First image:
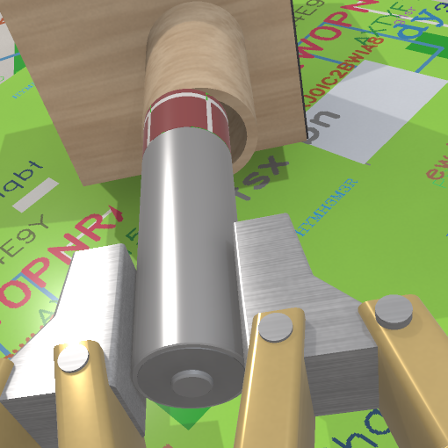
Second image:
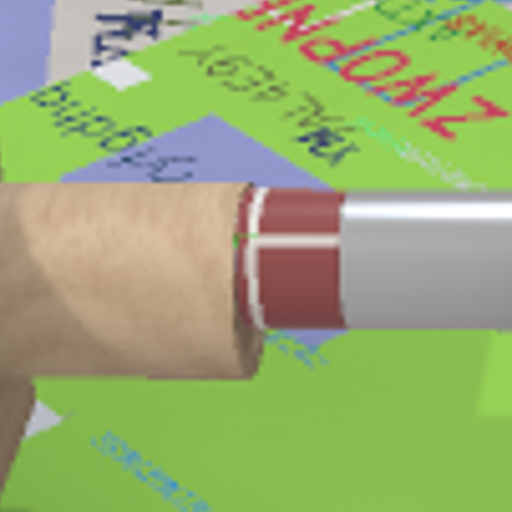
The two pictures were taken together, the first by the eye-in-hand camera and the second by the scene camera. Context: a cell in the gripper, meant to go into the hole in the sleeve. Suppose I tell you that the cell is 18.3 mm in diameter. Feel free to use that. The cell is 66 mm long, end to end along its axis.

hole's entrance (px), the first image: x=199, y=139
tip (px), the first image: x=186, y=124
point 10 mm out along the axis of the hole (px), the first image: x=200, y=168
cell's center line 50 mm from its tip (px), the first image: x=190, y=302
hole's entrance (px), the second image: x=250, y=280
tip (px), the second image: x=246, y=259
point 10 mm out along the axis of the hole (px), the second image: x=326, y=281
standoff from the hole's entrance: 0 mm
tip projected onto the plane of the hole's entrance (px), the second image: x=244, y=258
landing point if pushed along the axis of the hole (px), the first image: x=186, y=124
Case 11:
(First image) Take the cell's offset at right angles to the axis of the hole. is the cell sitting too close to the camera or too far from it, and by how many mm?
too close to the camera, 4 mm
